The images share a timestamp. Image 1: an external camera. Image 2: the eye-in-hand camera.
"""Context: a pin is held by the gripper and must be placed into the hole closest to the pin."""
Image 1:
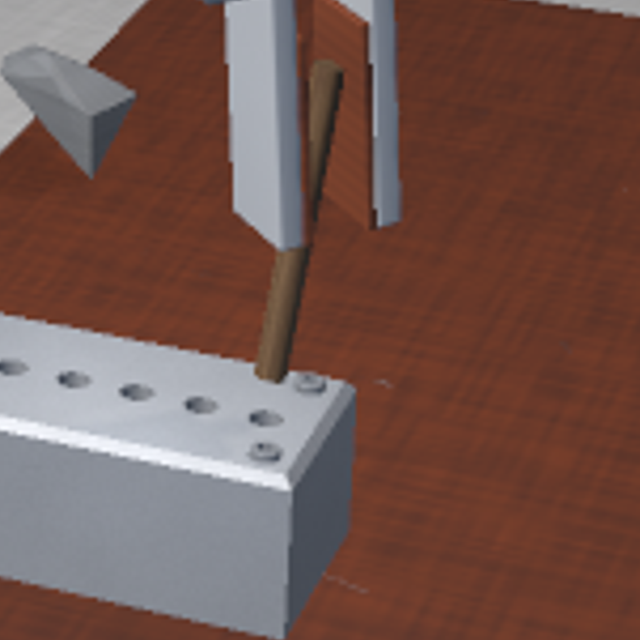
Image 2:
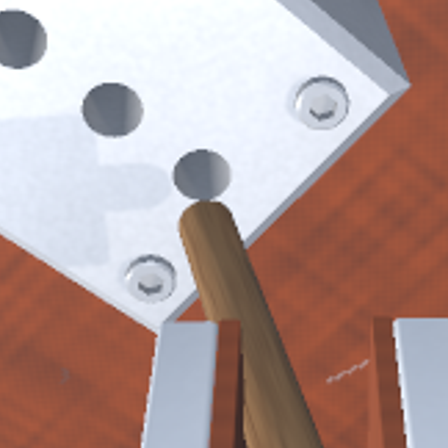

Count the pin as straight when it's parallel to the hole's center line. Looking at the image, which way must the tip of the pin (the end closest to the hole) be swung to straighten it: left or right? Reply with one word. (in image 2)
right
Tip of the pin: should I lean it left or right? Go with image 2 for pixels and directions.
Right.
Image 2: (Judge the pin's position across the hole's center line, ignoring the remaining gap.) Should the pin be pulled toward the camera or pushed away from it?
pulled
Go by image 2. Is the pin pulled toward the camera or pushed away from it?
pushed
